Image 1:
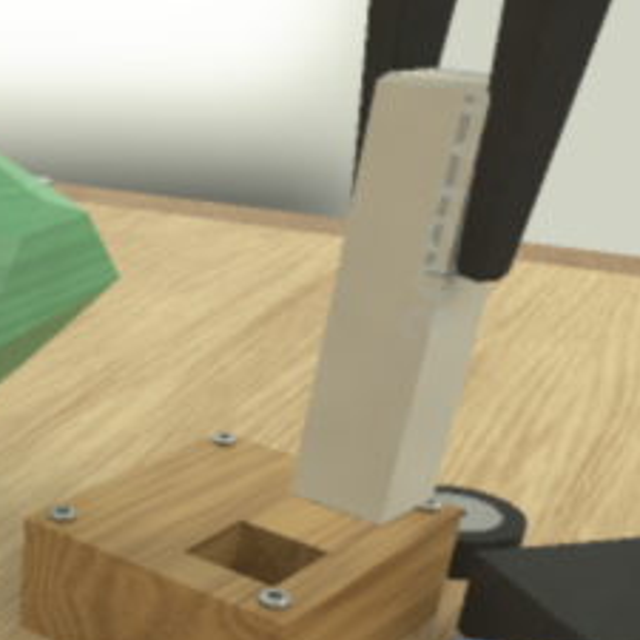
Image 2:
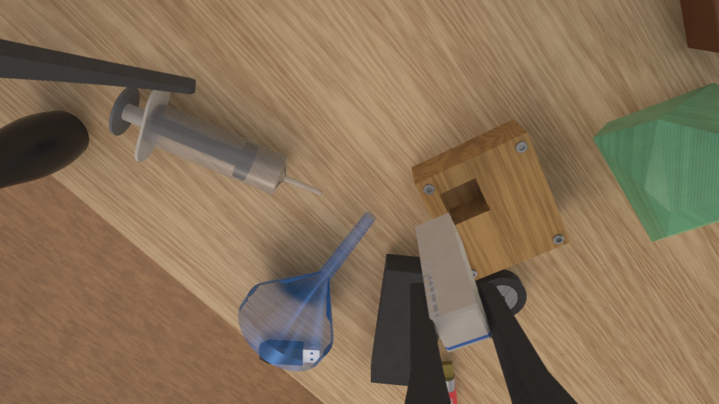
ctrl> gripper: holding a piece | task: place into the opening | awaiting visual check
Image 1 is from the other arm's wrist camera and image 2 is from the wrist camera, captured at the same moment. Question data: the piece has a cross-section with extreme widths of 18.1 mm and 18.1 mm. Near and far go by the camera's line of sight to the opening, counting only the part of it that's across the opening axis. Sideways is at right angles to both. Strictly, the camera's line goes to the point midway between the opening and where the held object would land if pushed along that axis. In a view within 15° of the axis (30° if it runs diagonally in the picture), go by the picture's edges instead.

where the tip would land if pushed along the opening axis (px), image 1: [342, 581]
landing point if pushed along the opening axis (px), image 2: [434, 217]
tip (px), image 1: [359, 500]
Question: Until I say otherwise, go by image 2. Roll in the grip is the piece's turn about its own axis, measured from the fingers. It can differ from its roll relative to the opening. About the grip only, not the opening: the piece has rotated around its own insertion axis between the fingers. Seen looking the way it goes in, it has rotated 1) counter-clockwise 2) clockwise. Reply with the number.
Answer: 1
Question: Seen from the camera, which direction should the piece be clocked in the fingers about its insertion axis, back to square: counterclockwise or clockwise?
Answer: clockwise
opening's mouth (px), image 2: [464, 202]
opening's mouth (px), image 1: [256, 552]
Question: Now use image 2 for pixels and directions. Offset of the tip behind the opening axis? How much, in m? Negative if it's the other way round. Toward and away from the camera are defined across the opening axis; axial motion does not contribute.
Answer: 0.0032
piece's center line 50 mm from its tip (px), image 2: [453, 295]
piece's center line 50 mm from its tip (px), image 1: [428, 216]
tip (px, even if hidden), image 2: [438, 232]
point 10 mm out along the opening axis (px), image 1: [264, 505]
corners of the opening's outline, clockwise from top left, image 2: [439, 194], [475, 178], [490, 209], [454, 225]
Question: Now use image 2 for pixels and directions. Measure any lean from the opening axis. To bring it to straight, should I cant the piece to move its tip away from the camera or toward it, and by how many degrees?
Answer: Tip away from the camera, 2°
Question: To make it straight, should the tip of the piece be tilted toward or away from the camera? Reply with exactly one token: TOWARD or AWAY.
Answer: AWAY
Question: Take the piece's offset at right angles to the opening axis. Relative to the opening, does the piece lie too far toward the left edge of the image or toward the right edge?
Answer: It lies too far toward the left edge.
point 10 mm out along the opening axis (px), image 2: [468, 210]
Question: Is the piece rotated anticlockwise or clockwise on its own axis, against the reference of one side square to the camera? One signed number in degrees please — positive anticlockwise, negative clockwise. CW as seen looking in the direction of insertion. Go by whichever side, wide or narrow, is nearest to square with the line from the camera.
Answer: 10
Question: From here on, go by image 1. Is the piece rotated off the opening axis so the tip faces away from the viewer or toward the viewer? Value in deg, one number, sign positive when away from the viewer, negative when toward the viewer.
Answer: -1
